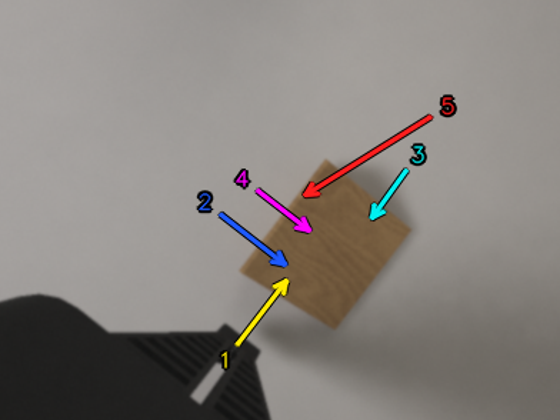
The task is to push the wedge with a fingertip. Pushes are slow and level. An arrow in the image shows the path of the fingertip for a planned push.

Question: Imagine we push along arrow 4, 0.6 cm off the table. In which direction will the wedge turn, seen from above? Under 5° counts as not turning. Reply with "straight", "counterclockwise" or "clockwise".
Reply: straight
